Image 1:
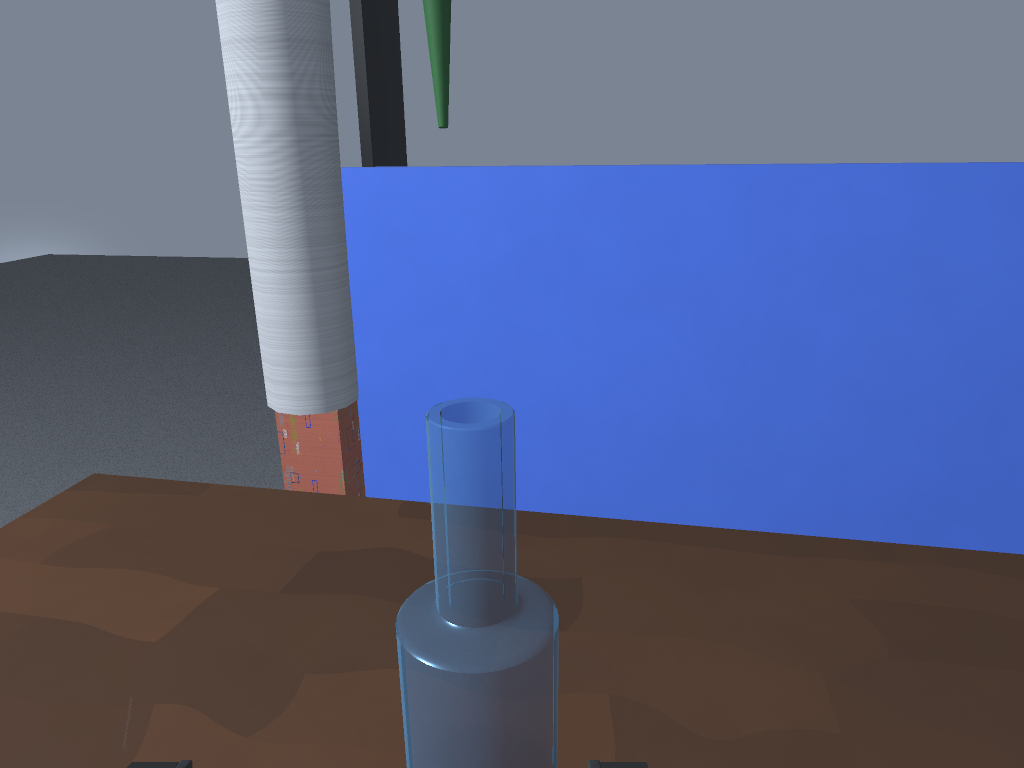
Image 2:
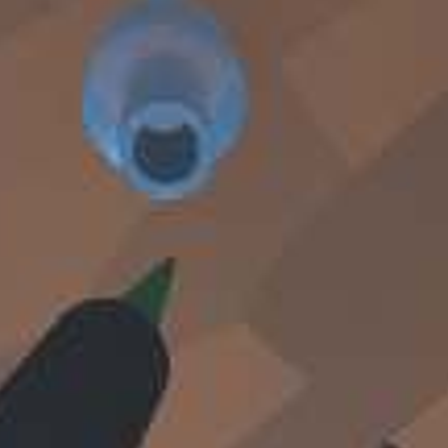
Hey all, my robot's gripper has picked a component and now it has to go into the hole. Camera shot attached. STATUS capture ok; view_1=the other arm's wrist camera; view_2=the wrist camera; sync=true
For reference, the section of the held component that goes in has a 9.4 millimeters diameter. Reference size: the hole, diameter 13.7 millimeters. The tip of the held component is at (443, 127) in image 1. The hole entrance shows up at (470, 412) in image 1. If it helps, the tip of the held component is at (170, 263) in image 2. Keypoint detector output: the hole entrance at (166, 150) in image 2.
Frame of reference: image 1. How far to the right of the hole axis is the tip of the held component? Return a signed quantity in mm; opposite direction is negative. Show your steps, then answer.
Tip at (443, 127), hole at (470, 412)
Gap along the axis ≈ 59.9 mm
Pushed straight in, it lands at (455, 415)
Its miss has a component of 15.1 px left
Scale that way ≈ 4.52 px/mm
Offset = 15.1 / 4.52 = 3.3 mm
Answer: -3.3

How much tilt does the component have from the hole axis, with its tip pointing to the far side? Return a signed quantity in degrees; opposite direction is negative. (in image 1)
-11
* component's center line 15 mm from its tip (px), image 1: (439, 45)
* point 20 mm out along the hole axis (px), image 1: (467, 324)
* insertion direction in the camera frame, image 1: [0.01, 0.95, 0.32]
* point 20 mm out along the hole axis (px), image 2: (167, 175)
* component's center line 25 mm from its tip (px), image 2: (142, 306)
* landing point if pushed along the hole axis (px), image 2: (165, 168)

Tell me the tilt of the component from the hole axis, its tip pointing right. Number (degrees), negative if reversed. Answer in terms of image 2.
9

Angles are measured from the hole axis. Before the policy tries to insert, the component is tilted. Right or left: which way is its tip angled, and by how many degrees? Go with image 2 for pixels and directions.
Right, 9 degrees

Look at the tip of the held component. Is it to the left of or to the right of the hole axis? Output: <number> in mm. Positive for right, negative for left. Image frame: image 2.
-0.2
